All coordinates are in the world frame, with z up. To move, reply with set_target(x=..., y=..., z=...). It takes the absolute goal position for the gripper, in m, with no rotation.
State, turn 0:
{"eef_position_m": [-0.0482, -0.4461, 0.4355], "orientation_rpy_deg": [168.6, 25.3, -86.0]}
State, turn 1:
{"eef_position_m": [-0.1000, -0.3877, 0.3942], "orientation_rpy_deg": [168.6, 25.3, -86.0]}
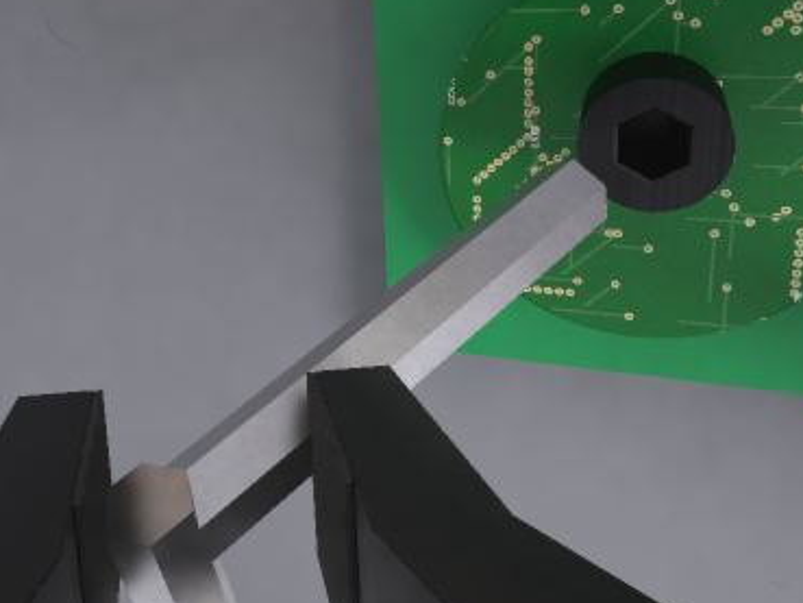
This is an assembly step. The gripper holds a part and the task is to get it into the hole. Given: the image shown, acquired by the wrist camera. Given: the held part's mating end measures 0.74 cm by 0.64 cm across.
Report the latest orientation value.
[168.6, 25.3, -86.0]

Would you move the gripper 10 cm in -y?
set_target(x=-0.1000, y=-0.4877, z=0.3942)
